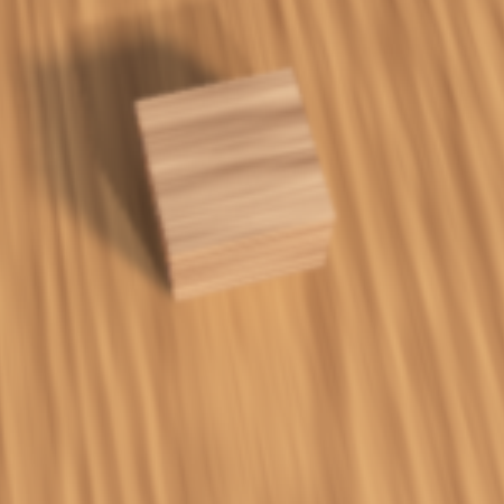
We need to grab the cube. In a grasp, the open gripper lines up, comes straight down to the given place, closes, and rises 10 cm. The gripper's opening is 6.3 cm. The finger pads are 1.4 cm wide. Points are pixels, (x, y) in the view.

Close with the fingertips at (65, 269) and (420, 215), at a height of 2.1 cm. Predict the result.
It's held firmly, and lifts cleanly.
